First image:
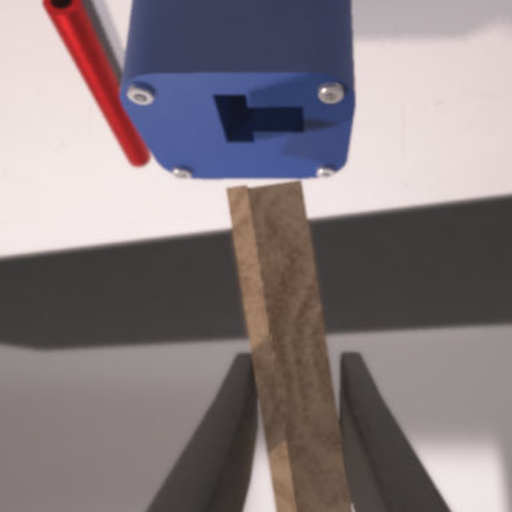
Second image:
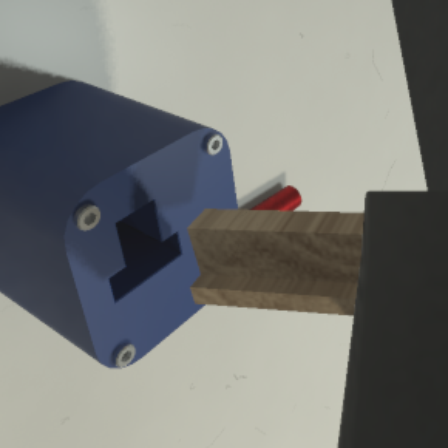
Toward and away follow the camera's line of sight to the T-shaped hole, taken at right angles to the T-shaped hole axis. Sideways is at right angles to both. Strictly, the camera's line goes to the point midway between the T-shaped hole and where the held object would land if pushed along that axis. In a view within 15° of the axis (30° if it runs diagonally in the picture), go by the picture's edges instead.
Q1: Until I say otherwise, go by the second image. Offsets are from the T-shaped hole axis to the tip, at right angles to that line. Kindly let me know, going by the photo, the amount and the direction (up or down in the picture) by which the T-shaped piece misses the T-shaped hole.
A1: Up, 5.2 mm
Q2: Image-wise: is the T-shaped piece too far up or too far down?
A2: Too far up
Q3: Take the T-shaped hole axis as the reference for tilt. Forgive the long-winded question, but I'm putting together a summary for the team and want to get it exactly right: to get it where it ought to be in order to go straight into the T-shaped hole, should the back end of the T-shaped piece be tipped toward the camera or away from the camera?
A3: Toward
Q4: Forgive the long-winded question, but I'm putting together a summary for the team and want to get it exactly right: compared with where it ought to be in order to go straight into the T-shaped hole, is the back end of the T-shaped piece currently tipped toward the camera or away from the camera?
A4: Away
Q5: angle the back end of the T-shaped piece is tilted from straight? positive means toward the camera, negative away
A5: -4°
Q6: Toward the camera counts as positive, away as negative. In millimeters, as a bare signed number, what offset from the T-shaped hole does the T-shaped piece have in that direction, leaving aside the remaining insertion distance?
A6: -3.2
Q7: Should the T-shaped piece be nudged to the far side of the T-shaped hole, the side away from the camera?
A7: No
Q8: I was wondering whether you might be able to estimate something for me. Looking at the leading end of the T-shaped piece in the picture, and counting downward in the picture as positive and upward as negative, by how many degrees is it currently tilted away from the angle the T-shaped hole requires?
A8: +19°
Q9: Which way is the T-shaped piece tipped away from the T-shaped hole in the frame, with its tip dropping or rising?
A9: dropping
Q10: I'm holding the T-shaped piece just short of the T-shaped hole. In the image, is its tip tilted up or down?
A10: Down
